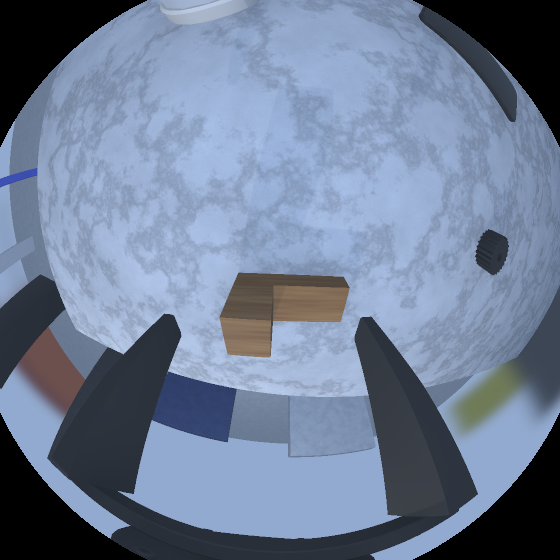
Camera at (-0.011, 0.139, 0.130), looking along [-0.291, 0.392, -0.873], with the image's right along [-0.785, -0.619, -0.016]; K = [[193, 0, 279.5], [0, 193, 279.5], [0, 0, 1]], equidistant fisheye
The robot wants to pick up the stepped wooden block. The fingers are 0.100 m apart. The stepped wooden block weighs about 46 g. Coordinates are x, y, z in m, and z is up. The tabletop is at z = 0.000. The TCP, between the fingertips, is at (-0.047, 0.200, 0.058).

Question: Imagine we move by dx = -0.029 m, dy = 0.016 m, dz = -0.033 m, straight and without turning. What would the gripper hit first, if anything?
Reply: Nothing

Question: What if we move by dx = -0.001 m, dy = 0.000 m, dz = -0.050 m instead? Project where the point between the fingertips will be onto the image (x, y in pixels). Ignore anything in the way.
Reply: (271, 282)

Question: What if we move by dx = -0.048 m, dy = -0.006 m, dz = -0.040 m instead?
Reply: (323, 316)

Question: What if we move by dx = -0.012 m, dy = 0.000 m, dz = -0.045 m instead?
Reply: (282, 294)

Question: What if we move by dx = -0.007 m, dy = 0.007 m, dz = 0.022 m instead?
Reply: (264, 376)

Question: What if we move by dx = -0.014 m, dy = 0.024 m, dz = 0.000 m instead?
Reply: (260, 360)

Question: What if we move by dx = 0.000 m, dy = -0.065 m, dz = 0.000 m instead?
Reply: (359, 233)

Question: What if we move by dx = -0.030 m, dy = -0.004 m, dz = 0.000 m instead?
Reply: (311, 348)

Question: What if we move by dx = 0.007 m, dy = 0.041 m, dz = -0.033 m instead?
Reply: (228, 323)
